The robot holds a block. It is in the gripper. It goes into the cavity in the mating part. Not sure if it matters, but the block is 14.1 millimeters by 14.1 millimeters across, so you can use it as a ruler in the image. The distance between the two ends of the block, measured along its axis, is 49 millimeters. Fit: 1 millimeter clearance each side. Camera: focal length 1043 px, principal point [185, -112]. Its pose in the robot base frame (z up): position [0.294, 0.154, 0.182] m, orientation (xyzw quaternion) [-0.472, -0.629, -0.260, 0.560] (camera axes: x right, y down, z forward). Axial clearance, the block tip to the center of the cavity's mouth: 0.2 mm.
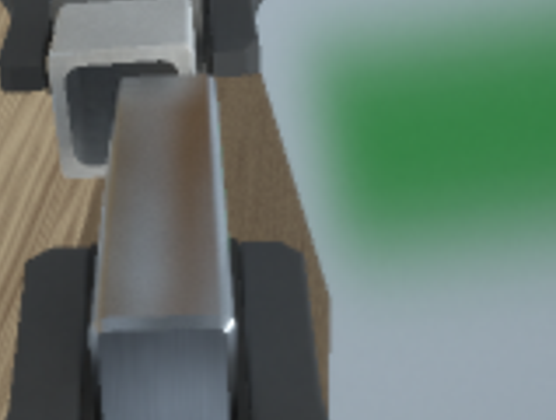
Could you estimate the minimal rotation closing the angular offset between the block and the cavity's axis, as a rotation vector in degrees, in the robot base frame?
[0, 0, 0]

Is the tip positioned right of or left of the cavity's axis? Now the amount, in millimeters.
5.8 mm right

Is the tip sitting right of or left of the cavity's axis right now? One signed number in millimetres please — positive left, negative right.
-5.8

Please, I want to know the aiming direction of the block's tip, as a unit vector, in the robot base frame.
[-0.71, 0.68, -0.17]

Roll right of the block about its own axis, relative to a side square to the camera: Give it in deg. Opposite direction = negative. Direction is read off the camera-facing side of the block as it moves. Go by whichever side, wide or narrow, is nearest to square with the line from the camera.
-2

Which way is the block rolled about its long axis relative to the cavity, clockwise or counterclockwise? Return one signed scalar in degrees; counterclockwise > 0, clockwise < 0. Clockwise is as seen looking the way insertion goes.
-3

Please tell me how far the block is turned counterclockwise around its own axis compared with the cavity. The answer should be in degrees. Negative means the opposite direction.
-3

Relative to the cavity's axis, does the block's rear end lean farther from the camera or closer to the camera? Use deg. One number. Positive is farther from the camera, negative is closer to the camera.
0

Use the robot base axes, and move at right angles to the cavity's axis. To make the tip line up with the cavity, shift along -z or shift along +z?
-z
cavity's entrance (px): [125, 114]
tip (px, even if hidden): [166, 116]
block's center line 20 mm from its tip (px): [166, 201]
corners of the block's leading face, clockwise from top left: [121, 79], [209, 76], [211, 153], [125, 156]
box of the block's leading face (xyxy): [121, 76, 211, 156]
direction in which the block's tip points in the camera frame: [-0.01, -0.31, 0.95]
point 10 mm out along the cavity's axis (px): [122, 153]
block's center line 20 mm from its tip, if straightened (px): [166, 201]
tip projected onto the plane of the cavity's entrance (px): [166, 116]
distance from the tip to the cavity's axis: 5.8 mm
